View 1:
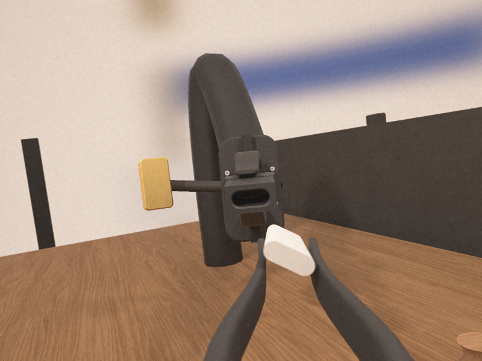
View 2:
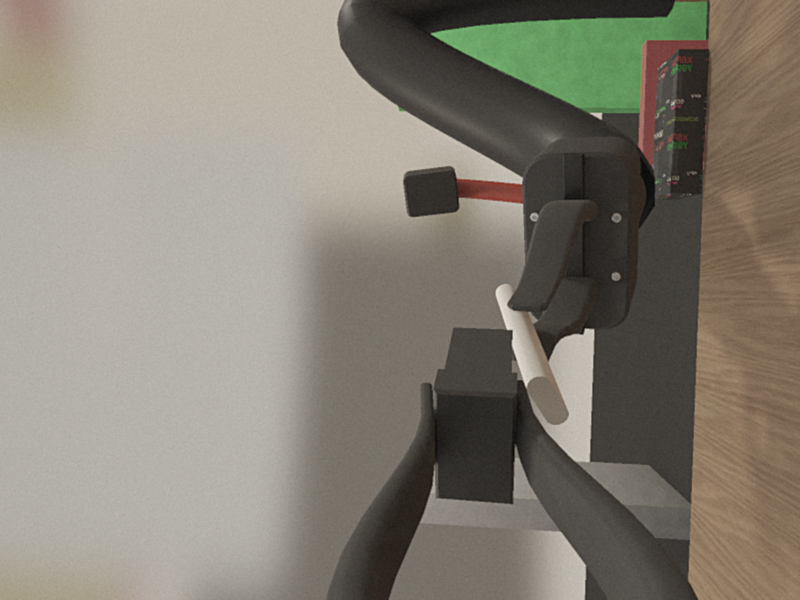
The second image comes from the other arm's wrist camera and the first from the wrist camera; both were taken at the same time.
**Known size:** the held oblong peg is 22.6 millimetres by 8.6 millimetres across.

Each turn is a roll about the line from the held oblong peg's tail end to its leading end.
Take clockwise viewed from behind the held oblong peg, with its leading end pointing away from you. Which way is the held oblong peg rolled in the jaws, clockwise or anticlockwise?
Clockwise

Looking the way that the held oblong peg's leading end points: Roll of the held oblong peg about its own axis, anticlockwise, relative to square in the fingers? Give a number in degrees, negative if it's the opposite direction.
-25.9

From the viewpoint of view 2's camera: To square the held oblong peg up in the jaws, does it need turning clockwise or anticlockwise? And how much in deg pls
Clockwise, 25.9°

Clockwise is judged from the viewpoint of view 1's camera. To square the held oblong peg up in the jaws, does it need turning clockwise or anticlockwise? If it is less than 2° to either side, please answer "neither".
Anticlockwise
